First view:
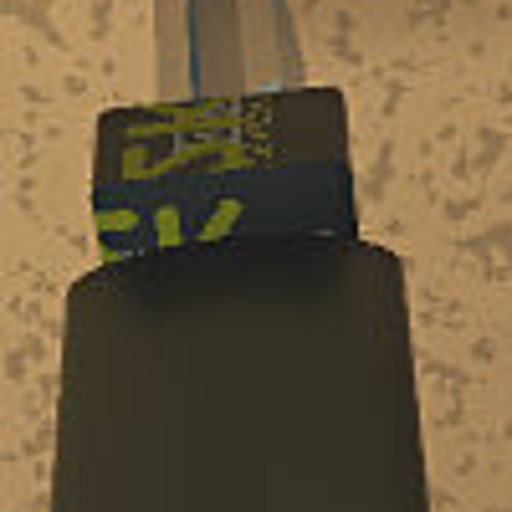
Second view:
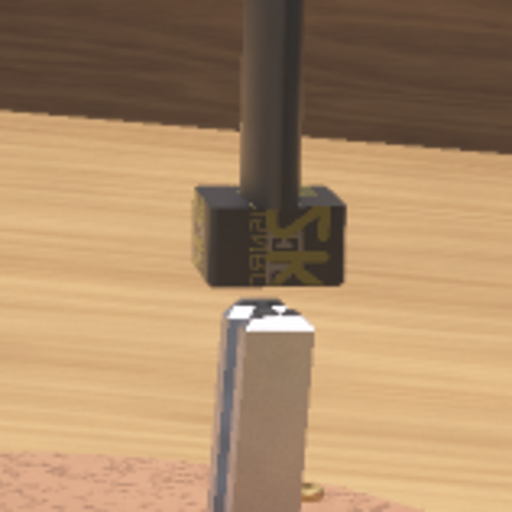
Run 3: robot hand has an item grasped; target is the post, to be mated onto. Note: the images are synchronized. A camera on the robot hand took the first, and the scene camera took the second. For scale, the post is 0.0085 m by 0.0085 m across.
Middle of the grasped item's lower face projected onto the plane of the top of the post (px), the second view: (264,304)
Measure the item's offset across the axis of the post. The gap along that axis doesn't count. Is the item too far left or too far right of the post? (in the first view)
left
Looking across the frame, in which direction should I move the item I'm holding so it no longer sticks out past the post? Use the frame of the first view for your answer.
To the right.
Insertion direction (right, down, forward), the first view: [-0.03, -0.55, 0.83]
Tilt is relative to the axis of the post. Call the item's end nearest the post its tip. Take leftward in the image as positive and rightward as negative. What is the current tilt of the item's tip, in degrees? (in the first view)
-2°
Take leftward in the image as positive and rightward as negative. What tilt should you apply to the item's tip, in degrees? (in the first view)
2°
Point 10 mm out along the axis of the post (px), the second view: (275,222)
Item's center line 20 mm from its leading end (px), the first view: (235,379)
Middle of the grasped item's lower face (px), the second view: (267,274)
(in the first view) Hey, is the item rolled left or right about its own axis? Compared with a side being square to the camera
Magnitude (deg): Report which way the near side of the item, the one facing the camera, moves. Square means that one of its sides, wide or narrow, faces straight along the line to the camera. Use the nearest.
6° left
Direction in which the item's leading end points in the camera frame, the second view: [-0.03, 1.00, 0.06]
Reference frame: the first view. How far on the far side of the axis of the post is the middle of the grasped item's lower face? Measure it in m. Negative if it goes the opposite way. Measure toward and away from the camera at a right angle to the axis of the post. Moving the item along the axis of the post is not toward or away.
0.0004
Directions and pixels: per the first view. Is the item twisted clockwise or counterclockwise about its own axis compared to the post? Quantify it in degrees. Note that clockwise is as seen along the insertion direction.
12° clockwise
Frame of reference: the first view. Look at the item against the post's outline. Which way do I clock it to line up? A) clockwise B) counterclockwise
B
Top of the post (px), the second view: (269,305)
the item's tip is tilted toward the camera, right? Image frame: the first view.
yes
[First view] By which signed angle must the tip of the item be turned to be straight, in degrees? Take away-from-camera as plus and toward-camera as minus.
+3°
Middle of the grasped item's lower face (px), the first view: (232,203)
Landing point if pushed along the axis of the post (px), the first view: (230,177)
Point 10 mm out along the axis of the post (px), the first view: (246,245)
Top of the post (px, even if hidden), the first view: (240,171)
